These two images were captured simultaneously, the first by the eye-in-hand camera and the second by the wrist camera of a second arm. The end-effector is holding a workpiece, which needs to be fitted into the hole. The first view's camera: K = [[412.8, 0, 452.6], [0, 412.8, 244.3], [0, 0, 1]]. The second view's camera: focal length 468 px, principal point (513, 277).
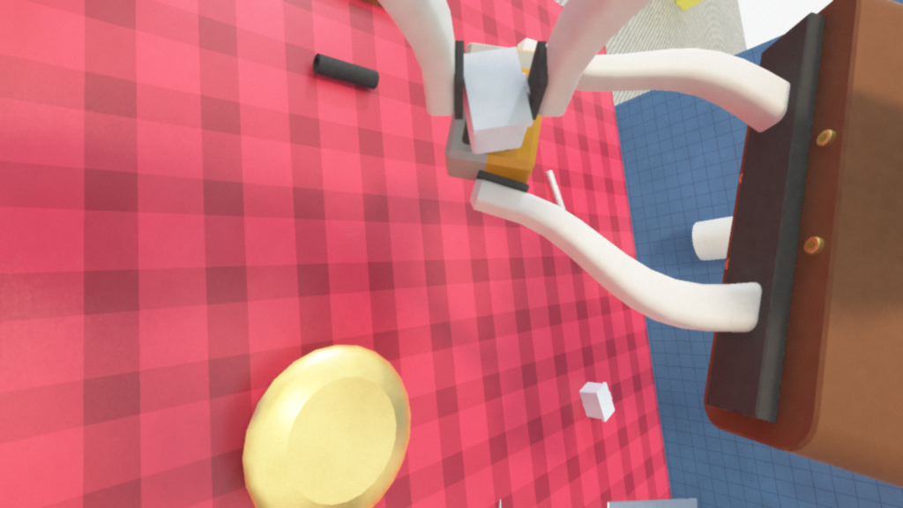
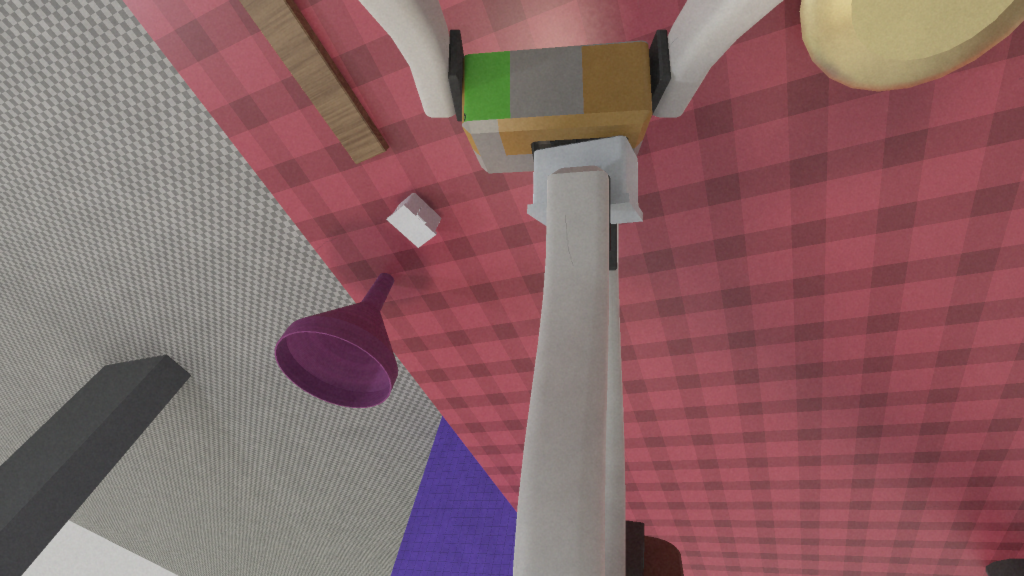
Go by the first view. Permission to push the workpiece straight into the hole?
Not yet. Tilt the workpiece's rear end 2° nearer to the camera, pivoting on its leading end. Twist it 19° clockwise, as seen from its rear end. Move the workpiece 1.8 mm further from the camera. Then guide it straight in.

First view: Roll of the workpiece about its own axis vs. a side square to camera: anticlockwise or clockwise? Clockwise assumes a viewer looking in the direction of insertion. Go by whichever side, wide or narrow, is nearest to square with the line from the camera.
Anticlockwise

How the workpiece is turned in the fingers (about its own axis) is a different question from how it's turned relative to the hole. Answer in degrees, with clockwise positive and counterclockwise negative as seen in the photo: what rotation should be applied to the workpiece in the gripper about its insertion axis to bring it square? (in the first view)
+10°

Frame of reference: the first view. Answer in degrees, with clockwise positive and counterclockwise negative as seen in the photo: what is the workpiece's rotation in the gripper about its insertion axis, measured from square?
-10°
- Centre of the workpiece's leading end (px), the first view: (491, 119)
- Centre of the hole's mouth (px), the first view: (492, 114)
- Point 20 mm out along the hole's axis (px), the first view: (497, 71)
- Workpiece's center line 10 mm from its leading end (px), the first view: (494, 98)
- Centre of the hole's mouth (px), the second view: (578, 152)
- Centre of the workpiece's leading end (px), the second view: (586, 154)
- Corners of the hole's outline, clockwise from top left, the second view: (530, 141), (629, 136), (621, 162), (534, 167)
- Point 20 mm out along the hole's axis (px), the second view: (580, 237)
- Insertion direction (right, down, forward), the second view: [-0.01, -0.99, 0.15]
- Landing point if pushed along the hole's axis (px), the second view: (586, 152)
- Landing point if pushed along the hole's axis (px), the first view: (490, 120)
